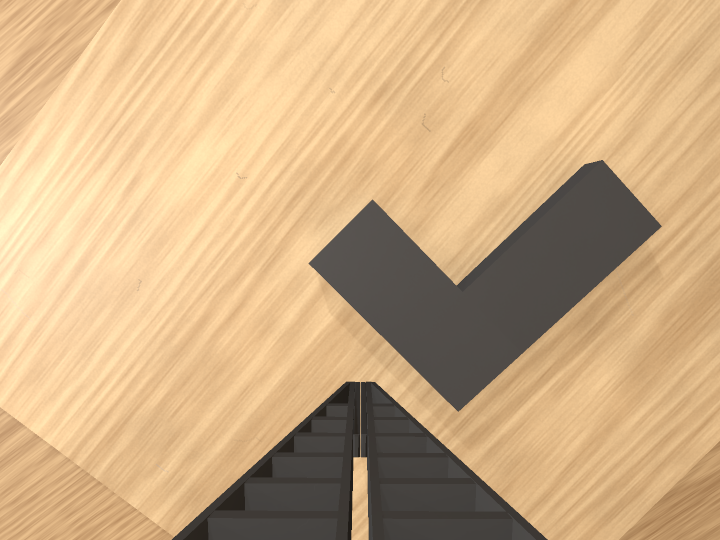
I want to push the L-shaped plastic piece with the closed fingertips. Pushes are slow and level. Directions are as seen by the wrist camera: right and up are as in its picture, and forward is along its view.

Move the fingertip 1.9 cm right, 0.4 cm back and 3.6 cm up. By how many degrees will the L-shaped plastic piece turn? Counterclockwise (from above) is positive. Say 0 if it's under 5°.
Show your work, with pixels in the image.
The push goes from [360, 390] to [416, 288].
In the image, it goes mostly up.
The center of mass is at [477, 284].
The push's line passes left of the center of mass.
Pushing up, left of the center of mass, turns it clockwise.
Answer: -14
